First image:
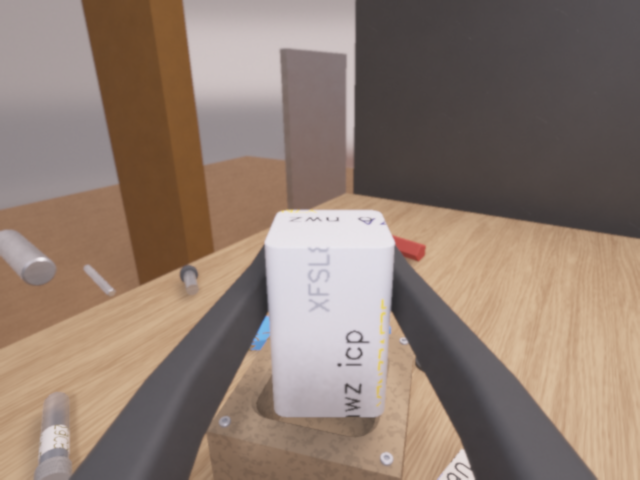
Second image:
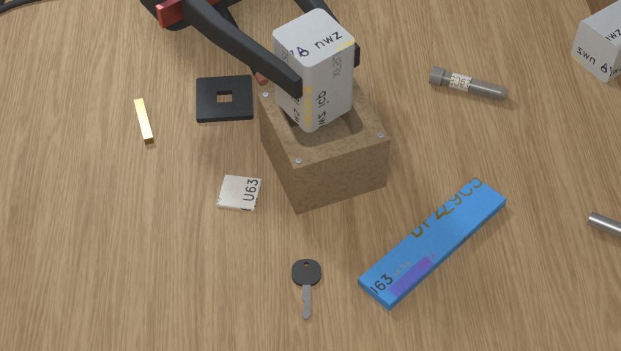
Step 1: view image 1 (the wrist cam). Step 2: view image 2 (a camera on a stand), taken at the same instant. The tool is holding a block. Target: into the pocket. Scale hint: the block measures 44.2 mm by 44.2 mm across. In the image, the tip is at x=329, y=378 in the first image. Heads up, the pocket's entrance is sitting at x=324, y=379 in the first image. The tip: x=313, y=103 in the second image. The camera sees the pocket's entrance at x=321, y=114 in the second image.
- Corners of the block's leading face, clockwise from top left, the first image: x=284, y=348, x=373, y=348, x=386, y=417, x=272, y=417
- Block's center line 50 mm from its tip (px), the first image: x=329, y=275
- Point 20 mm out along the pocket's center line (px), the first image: x=323, y=343
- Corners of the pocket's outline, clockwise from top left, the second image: x=277, y=100, x=340, y=82, x=367, y=128, x=302, y=148
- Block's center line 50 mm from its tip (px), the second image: x=313, y=57
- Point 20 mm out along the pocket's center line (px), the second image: x=321, y=96
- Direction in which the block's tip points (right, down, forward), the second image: [0.00, 0.59, 0.80]
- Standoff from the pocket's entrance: 7.0 mm
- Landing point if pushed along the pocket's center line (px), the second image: x=313, y=109
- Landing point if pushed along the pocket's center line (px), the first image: x=329, y=391

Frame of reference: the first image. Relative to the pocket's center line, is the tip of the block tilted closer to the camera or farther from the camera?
Closer

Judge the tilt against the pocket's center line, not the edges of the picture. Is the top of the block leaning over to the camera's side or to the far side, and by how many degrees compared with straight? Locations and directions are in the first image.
To the far side, 2.0 degrees.

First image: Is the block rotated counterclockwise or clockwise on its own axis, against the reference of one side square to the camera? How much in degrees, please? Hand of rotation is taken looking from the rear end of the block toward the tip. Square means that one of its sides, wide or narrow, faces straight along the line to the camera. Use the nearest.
Counterclockwise, 0.3°

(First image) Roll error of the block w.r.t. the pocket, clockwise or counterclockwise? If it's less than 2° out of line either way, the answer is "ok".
Counterclockwise

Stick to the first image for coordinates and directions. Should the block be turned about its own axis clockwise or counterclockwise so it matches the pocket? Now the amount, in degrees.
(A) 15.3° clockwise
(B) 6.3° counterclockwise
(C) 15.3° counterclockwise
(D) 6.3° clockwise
A

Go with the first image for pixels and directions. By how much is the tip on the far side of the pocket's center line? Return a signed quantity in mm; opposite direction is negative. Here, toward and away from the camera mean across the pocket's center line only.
-7.6

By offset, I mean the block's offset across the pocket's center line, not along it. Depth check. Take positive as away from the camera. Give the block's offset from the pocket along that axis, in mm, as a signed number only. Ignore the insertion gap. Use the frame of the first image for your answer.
-7.6

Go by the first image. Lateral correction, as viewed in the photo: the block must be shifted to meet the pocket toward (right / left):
Left

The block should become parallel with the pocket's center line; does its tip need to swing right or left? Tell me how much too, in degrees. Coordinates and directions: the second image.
Right, 0.7°
